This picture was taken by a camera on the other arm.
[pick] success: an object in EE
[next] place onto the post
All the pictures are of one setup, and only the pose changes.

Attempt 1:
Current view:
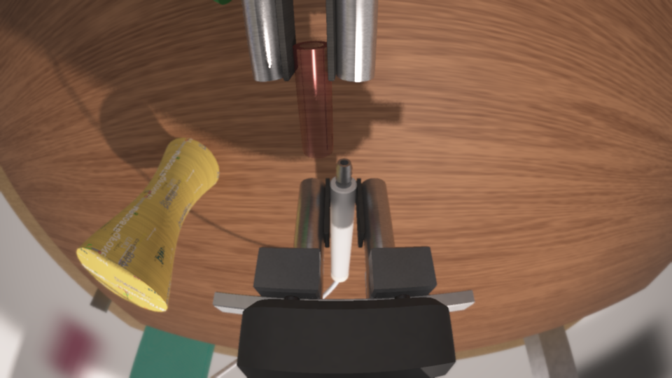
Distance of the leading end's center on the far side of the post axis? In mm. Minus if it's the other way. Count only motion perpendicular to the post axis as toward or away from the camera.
1
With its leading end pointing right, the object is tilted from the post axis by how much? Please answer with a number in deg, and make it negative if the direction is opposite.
1

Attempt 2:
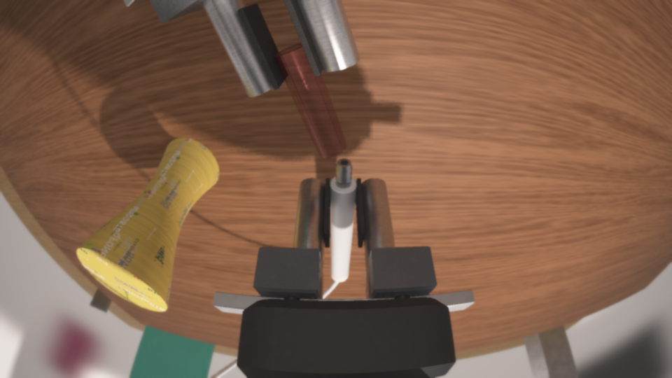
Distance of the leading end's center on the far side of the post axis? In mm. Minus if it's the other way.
0
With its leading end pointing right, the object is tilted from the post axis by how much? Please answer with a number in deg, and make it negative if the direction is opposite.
18

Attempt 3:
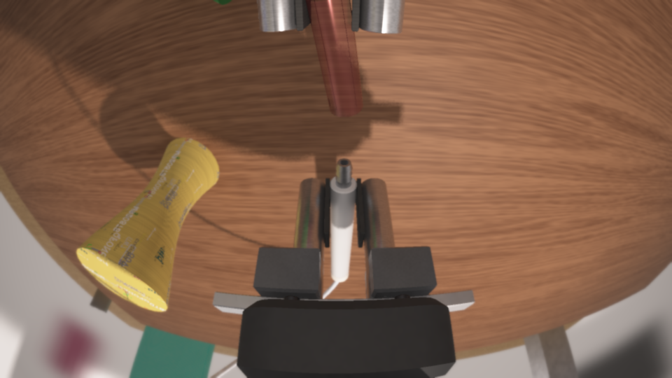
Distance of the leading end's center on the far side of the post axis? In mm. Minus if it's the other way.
4
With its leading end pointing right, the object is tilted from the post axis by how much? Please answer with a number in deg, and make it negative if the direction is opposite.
8

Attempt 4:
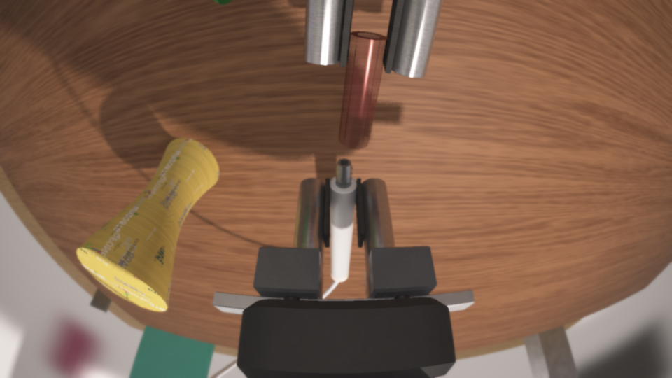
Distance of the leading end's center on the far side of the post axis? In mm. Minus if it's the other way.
4
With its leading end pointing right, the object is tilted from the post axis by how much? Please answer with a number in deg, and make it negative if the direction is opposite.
-4

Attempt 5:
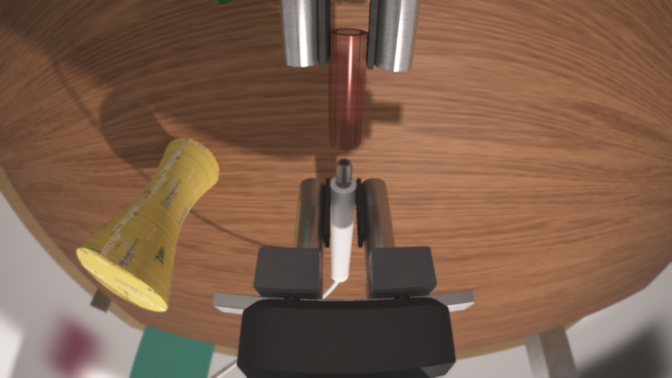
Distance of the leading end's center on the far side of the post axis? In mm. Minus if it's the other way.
0
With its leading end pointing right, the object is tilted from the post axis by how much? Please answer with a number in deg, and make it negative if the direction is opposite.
0

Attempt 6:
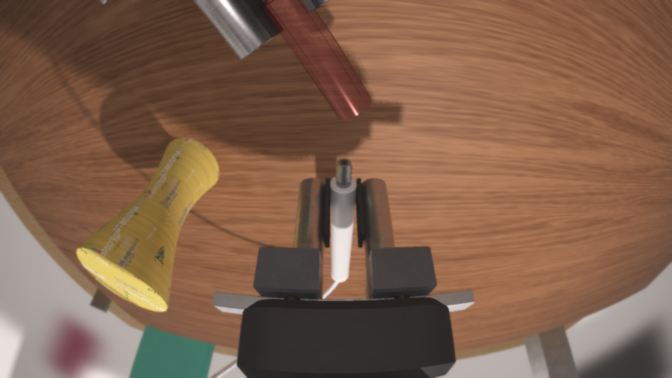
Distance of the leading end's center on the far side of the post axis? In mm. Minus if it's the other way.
-9
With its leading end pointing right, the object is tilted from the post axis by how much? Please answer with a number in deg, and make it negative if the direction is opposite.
32
